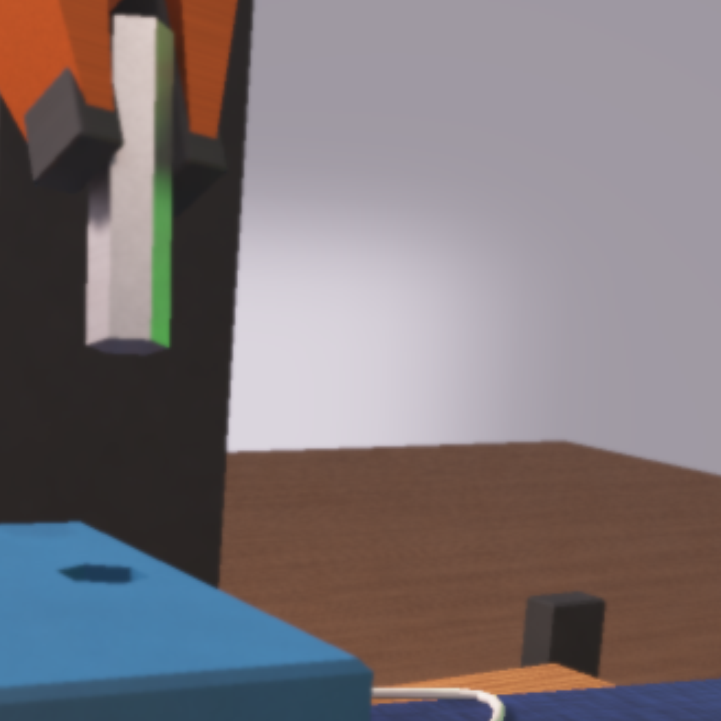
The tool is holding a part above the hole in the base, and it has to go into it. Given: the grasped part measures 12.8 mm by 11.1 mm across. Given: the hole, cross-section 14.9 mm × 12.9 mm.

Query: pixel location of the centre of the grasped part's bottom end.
[127, 346]
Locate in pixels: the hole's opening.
[103, 573]
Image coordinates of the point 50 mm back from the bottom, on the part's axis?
[133, 36]
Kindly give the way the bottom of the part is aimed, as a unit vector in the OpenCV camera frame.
[0.00, 0.99, -0.10]
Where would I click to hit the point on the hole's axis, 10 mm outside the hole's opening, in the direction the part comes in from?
[106, 511]
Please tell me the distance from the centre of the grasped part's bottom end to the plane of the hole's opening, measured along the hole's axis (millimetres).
36.0 mm
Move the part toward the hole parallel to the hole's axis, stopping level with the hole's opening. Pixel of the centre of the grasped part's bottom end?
[117, 572]
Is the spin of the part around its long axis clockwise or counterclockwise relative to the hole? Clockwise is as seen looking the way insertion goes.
counterclockwise
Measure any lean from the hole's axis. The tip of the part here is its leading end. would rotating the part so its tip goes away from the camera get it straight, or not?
yes
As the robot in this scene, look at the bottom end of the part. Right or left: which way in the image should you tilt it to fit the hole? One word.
left
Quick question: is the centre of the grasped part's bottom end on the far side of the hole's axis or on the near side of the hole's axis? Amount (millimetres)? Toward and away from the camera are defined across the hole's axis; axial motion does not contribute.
far side, 1.9 mm
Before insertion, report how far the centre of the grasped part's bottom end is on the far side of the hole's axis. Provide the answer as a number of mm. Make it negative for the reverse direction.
1.9
